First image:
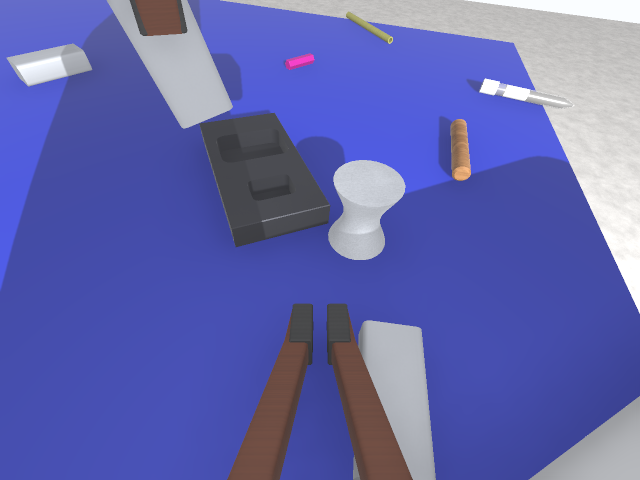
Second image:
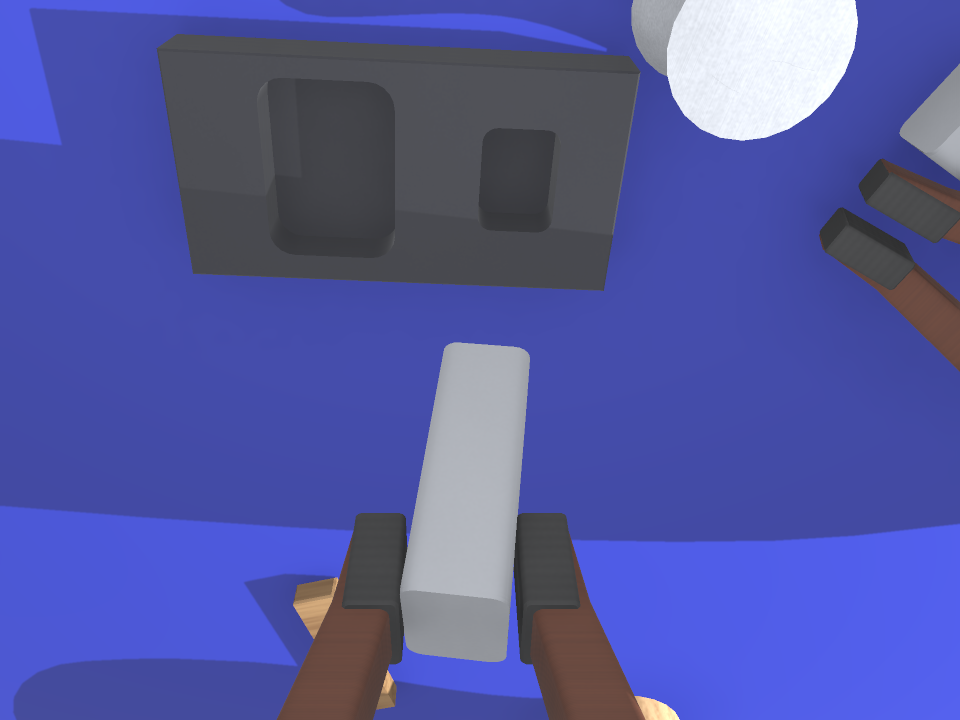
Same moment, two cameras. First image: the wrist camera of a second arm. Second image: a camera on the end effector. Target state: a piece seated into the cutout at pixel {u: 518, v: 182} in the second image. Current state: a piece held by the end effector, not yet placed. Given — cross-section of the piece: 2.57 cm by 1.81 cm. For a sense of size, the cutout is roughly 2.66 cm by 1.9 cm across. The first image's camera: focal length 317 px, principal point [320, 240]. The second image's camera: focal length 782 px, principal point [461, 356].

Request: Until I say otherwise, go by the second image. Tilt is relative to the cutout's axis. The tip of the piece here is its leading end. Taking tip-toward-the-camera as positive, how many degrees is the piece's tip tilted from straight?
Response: 13 degrees

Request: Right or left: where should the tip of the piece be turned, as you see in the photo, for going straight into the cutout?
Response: left

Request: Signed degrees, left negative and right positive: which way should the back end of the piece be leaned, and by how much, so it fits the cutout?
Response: +8°

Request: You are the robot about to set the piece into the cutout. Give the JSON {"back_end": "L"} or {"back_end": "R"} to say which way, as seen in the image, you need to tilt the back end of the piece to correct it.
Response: {"back_end": "R"}

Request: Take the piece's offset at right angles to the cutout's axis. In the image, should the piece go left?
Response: No

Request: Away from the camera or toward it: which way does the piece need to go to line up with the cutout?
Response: toward

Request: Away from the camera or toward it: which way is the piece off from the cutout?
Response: away

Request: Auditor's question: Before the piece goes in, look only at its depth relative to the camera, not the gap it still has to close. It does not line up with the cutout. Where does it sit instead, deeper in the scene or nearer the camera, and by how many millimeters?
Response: Deeper in the scene, 26.4 mm

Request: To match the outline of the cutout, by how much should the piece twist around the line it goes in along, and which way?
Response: Clockwise, 3°.

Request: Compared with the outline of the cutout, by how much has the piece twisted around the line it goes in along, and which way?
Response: Anticlockwise, 3°.
